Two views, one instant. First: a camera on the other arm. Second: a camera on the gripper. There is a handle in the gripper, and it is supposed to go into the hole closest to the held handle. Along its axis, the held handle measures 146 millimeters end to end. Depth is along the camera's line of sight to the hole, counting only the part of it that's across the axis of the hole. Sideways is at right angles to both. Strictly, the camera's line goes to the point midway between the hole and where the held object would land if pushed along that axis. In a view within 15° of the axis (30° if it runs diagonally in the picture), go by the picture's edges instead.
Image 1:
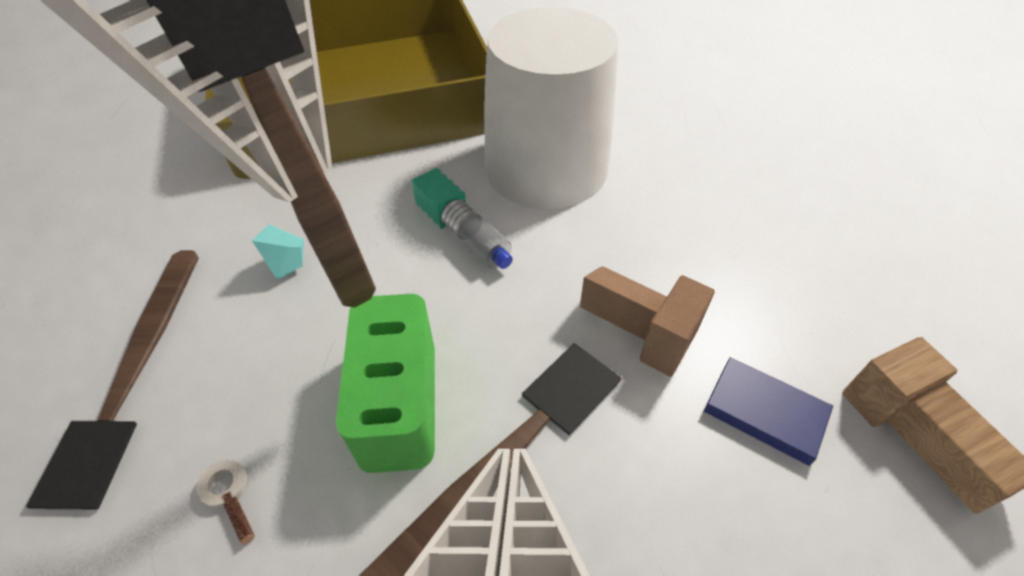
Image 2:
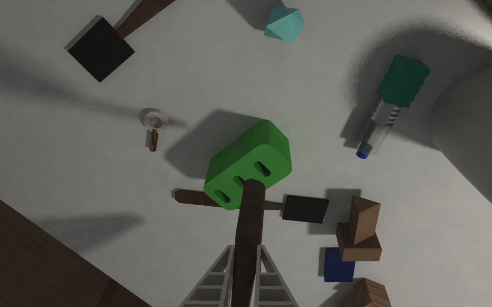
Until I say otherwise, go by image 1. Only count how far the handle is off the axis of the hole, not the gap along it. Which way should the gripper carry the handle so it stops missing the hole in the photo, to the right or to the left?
It should carry it to the right.

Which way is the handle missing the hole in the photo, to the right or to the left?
It's missing it to the left.

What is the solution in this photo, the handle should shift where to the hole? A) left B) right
B

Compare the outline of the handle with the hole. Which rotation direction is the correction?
Clockwise

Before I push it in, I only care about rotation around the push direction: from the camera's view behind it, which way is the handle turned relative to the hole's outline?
Counterclockwise

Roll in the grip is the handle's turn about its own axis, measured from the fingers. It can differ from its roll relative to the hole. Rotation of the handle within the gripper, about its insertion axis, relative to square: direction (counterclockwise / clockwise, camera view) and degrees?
clockwise, 22°

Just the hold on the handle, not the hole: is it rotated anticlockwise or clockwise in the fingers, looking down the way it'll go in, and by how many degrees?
Clockwise, 22°

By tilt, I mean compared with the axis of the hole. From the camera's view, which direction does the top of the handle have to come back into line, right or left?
Right

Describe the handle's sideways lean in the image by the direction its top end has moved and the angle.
Left, 4°

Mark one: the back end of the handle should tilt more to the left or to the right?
right
